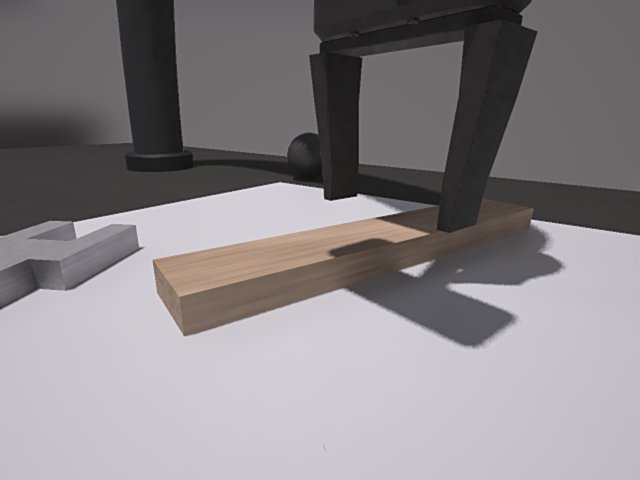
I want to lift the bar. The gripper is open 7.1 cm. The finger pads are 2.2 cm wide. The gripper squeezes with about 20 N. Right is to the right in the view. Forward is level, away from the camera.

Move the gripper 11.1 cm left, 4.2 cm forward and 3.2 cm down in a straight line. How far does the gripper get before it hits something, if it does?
About 4.0 cm
